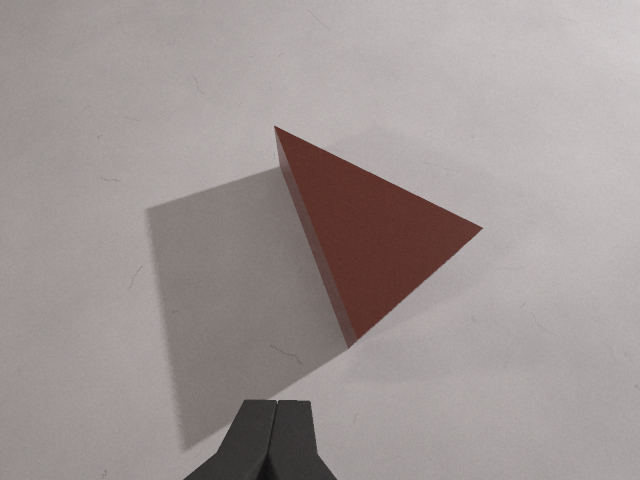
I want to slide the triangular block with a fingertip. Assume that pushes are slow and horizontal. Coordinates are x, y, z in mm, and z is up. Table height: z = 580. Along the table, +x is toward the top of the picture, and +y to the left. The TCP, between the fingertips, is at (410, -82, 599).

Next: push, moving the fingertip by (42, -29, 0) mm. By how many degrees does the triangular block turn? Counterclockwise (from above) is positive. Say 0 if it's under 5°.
27
